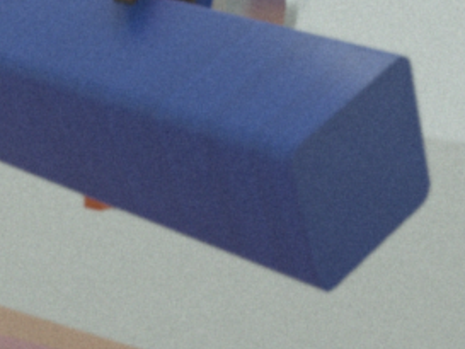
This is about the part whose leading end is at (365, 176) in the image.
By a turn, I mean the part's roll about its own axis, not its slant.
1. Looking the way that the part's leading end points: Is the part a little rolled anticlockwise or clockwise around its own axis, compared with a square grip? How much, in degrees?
Clockwise, 27 degrees
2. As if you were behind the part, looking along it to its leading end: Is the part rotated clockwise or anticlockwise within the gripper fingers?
Clockwise
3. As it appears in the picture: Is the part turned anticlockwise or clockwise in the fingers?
Anticlockwise
